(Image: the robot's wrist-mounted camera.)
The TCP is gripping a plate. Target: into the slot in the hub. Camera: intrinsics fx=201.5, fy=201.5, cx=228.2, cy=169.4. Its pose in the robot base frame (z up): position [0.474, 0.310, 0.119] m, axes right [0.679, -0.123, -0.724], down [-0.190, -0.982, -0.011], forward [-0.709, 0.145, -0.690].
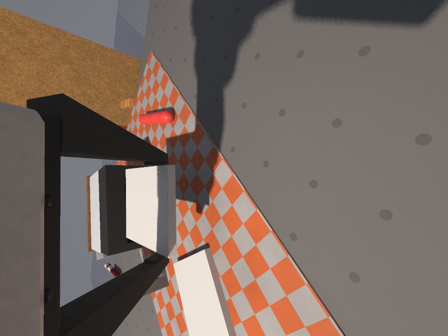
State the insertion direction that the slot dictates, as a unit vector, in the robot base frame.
[-1.00, 0.00, 0.00]
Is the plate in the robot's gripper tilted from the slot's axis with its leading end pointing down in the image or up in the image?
Up
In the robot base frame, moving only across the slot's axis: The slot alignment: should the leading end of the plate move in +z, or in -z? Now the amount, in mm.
-z, 13.5 mm
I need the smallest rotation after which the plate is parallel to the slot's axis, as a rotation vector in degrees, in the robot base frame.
[0, -3, 9]
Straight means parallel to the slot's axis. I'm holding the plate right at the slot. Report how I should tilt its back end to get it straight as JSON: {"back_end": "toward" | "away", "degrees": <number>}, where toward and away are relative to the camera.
{"back_end": "toward", "degrees": 3}
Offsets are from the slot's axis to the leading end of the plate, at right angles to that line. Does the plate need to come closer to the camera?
No.
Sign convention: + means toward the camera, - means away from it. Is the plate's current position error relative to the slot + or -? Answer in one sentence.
The error is +.
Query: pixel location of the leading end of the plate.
(129, 202)
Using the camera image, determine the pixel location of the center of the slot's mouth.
(129, 212)
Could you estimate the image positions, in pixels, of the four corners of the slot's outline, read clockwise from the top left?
(124, 184), (132, 183), (135, 241), (127, 243)
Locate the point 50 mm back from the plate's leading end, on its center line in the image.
(153, 207)
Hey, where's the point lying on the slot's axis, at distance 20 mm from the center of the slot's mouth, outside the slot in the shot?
(135, 211)
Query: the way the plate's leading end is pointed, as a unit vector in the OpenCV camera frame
[-0.73, 0.04, 0.68]
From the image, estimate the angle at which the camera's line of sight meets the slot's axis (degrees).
17°
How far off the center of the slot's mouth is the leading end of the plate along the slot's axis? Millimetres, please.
Hard to tell at this size: probably 38 to 66 mm. A closer look would help.
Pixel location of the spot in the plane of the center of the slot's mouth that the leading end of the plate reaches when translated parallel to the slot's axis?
(117, 205)
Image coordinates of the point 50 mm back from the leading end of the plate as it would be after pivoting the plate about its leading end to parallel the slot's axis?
(149, 198)
